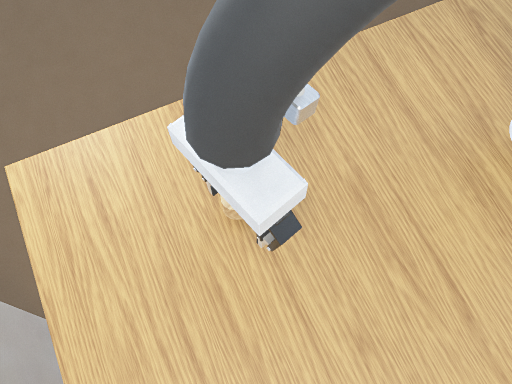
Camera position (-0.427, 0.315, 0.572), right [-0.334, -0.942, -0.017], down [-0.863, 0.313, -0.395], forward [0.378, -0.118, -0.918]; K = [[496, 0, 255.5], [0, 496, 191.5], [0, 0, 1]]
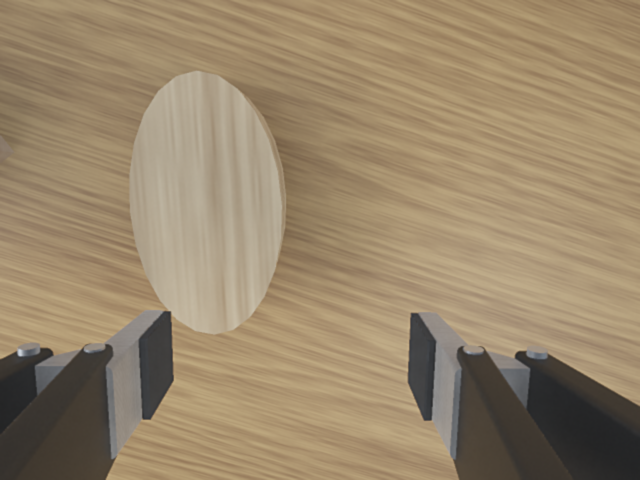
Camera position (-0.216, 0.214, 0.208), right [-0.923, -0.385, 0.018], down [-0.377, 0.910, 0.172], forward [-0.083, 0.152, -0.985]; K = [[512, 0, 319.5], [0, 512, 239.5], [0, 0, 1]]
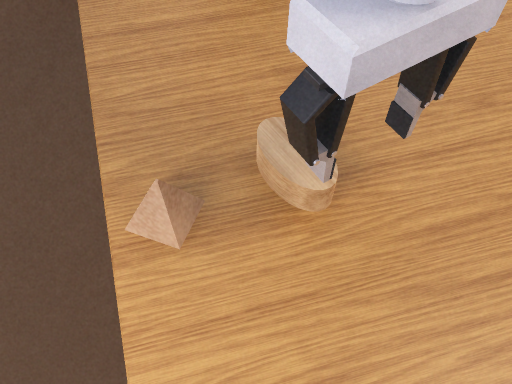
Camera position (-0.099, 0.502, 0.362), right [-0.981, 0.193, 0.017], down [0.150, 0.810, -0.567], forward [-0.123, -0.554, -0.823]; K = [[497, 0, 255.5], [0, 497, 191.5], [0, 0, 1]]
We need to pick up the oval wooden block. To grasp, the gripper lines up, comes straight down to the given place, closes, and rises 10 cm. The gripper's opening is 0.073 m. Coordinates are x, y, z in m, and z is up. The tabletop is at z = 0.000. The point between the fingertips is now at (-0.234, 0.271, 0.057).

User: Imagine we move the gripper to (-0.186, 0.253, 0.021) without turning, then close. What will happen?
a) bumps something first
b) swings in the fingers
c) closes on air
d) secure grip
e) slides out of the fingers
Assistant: d

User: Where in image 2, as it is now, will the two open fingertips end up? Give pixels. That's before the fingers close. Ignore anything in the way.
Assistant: (93, 218) and (293, 220)

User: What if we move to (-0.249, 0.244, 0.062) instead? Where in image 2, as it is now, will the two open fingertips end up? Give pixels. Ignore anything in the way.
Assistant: (249, 289) and (496, 291)

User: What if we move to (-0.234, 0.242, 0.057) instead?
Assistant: (206, 260) and (448, 262)

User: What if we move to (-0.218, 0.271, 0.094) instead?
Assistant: (67, 379) and (376, 381)

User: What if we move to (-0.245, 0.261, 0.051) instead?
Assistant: (223, 324) and (449, 325)

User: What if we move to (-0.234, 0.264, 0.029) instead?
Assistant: (200, 298) and (402, 299)

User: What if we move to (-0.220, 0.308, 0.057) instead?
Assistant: (93, 433) and (323, 433)
